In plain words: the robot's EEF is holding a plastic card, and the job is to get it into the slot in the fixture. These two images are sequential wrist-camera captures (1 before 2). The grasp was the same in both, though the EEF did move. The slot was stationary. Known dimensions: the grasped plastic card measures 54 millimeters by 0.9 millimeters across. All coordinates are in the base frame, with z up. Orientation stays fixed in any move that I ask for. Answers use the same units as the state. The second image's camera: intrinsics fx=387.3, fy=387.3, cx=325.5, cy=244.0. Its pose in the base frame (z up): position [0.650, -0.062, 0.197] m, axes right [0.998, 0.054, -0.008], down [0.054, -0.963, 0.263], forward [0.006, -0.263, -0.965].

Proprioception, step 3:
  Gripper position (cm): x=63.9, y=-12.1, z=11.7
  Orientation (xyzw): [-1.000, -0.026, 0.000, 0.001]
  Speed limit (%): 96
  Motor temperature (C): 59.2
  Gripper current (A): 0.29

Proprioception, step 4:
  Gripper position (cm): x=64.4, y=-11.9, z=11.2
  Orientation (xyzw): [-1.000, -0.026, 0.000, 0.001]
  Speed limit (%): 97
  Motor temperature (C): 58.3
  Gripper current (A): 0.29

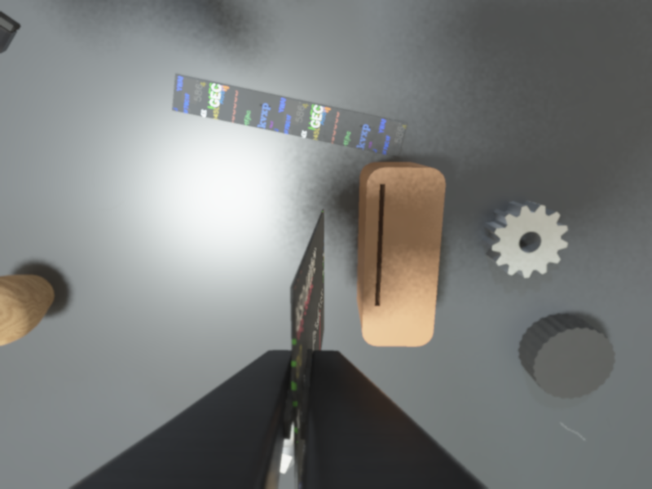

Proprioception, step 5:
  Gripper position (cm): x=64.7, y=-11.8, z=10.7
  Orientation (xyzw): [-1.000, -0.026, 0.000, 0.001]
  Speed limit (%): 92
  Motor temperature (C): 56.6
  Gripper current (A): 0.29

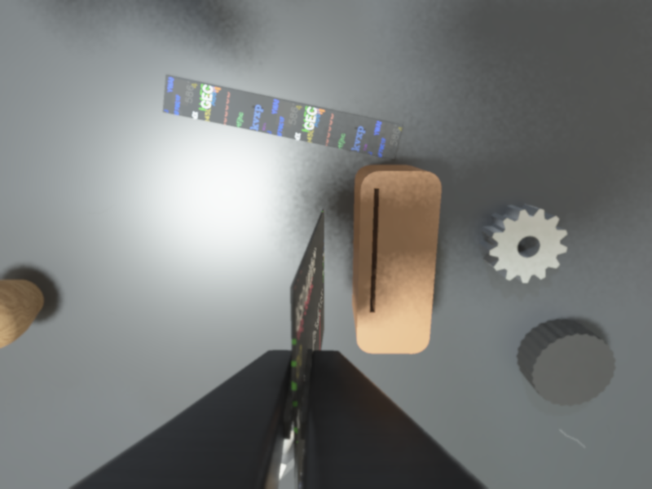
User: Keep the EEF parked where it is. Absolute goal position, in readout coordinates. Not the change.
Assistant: x=64.7, y=-11.8, z=10.7

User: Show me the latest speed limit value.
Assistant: 92%

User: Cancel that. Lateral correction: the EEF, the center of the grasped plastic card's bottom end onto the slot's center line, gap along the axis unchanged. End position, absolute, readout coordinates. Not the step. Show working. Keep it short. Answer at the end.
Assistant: Now at x=64.7, y=-11.8, z=10.7
Move by x=2.1, y=0.9, z=0.0
x: 64.7 + 2.1 = 66.8
y: -11.8 + 0.9 = -10.9
z: 10.7 + 0.0 = 10.7
So: x=66.8, y=-10.9, z=10.7
